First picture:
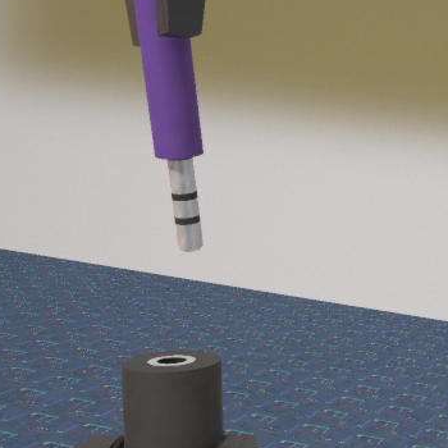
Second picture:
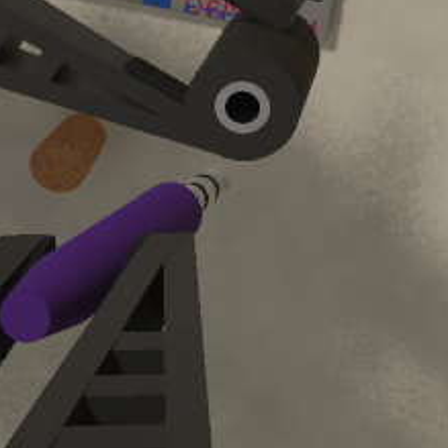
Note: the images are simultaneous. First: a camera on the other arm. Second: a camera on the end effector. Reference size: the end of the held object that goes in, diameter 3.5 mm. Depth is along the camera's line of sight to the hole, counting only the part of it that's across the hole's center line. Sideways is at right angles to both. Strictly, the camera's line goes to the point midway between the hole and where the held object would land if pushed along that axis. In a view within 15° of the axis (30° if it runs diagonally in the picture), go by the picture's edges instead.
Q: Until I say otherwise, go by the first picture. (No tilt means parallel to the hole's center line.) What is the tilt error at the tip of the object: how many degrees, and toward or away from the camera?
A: 11° away from the camera
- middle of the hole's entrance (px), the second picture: (242, 107)
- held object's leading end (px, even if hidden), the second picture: (216, 181)
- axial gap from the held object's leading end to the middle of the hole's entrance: 0.0162 m
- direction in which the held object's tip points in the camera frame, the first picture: [0.03, 0.95, 0.32]
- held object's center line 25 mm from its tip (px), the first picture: (169, 74)
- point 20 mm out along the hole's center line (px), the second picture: (213, 166)
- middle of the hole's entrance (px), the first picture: (171, 360)
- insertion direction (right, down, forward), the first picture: [0.00, 0.99, 0.12]
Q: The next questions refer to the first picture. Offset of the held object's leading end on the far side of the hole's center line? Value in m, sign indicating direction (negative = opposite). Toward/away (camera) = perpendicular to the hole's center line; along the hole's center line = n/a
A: +0.0005
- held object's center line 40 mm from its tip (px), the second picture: (58, 293)
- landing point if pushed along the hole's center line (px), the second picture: (239, 132)
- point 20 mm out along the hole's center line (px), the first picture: (166, 224)
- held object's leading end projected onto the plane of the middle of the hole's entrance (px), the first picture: (194, 358)
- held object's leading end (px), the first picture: (191, 249)
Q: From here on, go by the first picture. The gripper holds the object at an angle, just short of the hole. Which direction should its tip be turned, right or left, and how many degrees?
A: Left, 5 degrees
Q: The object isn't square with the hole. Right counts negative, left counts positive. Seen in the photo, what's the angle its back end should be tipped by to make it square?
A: -5°
